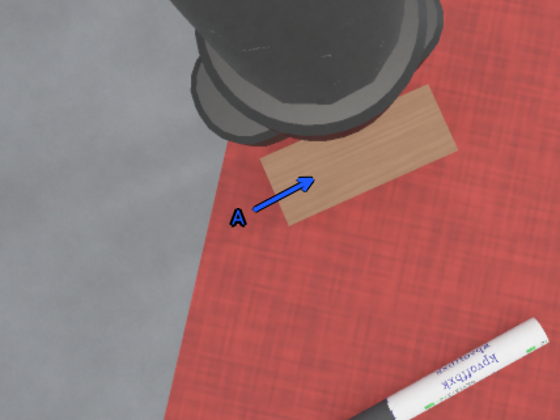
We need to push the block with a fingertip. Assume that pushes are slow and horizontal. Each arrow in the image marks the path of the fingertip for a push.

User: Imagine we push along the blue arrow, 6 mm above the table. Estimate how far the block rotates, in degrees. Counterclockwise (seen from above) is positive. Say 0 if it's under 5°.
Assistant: 0
